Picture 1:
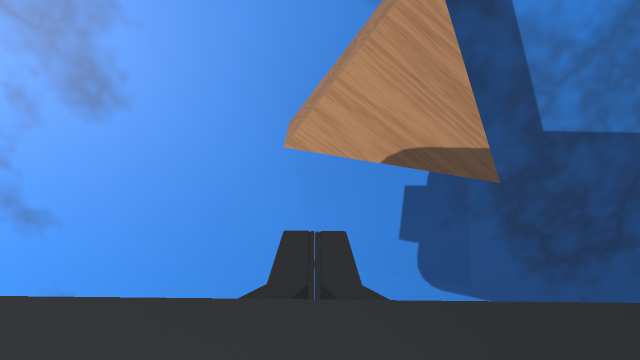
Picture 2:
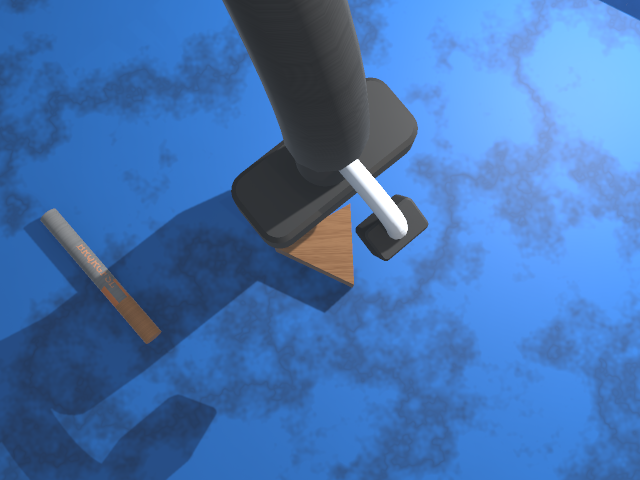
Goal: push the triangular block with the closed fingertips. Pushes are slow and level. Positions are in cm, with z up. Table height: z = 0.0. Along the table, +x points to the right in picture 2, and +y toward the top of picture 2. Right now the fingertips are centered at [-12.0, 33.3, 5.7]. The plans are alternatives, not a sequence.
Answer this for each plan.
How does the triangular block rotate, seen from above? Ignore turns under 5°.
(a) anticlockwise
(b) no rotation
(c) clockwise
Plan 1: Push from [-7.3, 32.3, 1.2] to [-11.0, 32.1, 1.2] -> a
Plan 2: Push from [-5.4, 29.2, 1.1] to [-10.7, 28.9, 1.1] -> b
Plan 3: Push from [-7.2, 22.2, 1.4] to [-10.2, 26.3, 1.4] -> b
